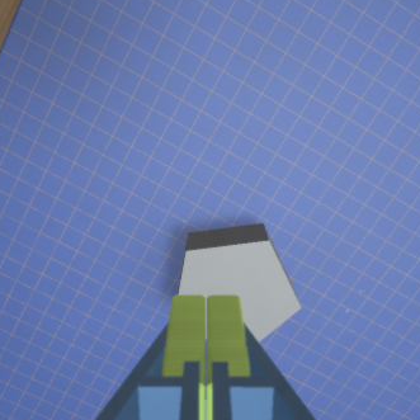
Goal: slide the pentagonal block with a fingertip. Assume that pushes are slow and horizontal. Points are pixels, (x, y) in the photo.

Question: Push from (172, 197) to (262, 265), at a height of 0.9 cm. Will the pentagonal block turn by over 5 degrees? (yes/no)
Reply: yes
